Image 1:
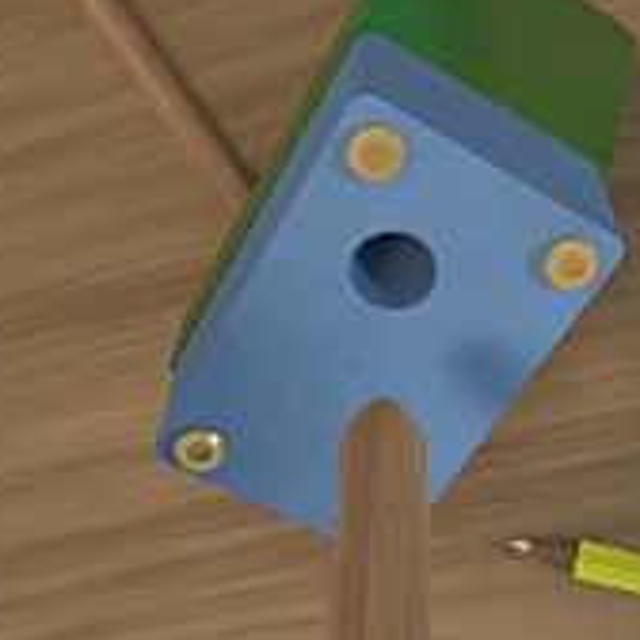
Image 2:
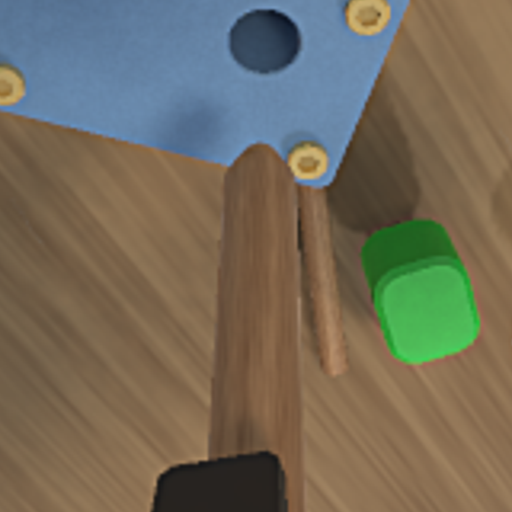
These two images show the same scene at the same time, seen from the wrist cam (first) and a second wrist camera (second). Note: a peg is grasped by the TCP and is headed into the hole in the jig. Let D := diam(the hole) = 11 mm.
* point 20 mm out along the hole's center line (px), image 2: [264, 114]
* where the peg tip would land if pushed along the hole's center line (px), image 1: [386, 276]
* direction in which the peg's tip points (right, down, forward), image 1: [-0.01, -0.63, 0.78]
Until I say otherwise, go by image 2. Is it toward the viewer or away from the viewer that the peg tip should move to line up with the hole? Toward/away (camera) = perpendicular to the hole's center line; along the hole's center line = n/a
away
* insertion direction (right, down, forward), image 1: [-0.02, -0.62, 0.78]
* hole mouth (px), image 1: [393, 272]
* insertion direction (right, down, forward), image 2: [-0.02, -0.63, 0.78]
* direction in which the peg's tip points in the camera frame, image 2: [-0.01, -0.63, 0.78]
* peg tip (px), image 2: [259, 158]
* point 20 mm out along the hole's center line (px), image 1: [392, 356]
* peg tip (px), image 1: [383, 415]
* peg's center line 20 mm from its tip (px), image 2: [258, 260]
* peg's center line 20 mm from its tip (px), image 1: [380, 536]
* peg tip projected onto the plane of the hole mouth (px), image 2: [259, 38]
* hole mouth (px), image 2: [264, 42]
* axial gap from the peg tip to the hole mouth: 31.4 mm
